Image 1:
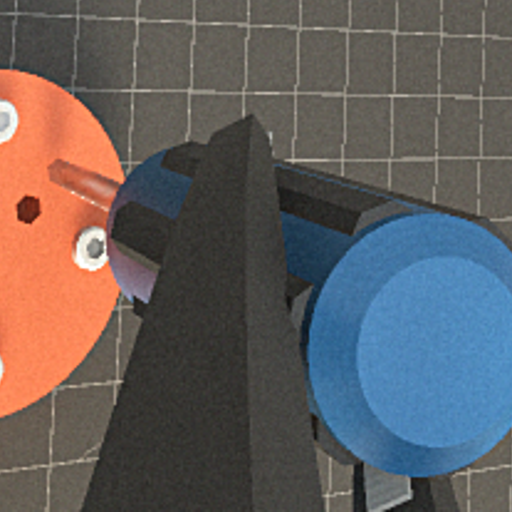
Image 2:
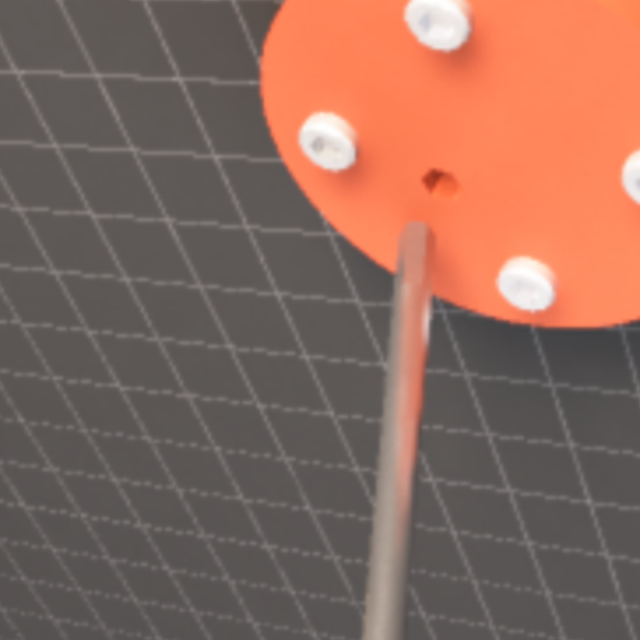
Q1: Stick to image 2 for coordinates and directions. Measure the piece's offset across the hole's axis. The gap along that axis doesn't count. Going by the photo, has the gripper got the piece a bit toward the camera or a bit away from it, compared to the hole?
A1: A bit away from the camera, 7.2 mm.
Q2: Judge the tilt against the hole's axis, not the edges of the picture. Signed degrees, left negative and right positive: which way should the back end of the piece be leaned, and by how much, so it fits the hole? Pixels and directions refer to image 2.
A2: -15.6°
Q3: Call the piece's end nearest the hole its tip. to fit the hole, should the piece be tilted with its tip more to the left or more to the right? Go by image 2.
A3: right
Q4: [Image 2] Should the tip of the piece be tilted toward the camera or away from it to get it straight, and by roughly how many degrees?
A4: Toward the camera, 11.7°
